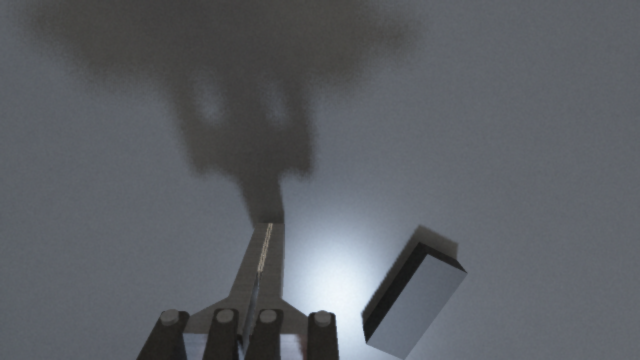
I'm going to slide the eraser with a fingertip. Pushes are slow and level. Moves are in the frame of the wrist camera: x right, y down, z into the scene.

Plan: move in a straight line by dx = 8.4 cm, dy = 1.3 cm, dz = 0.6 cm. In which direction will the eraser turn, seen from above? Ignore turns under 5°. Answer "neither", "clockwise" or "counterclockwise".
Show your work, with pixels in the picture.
The push goes from (271, 237) to (456, 263).
In the picture, it goes mostly right.
The center of mass is at (411, 301).
The push's line passes above the center of mass.
Pushing right, above the center of mass, turns it clockwise.
Answer: clockwise
